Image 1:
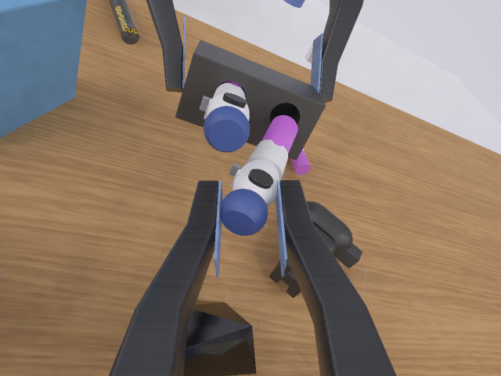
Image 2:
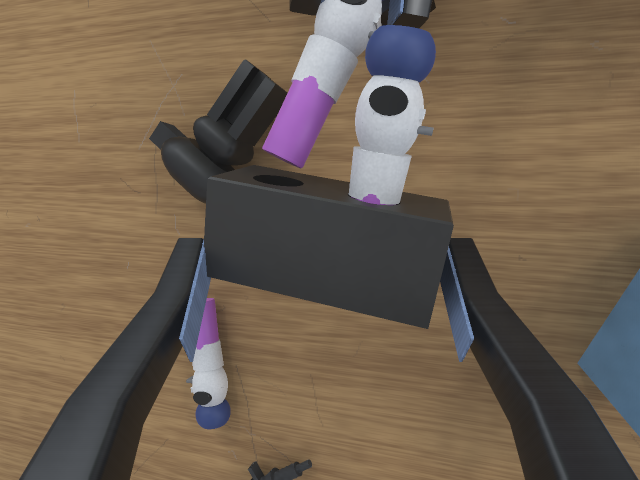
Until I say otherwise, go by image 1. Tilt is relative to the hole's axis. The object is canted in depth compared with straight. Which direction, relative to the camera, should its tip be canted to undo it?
Away from the camera
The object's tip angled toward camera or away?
toward
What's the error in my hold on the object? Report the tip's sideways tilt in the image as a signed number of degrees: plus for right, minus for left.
21.6°
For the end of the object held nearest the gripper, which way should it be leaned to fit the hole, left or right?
right
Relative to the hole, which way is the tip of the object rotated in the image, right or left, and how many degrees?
Right, 21.6 degrees
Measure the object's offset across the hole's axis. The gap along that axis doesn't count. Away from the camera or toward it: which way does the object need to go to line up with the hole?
toward
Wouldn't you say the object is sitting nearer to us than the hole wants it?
No
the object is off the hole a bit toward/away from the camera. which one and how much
away, 1.9 mm
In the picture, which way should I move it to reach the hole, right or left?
right
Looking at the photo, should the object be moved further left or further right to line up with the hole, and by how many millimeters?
Further right, 1.1 mm
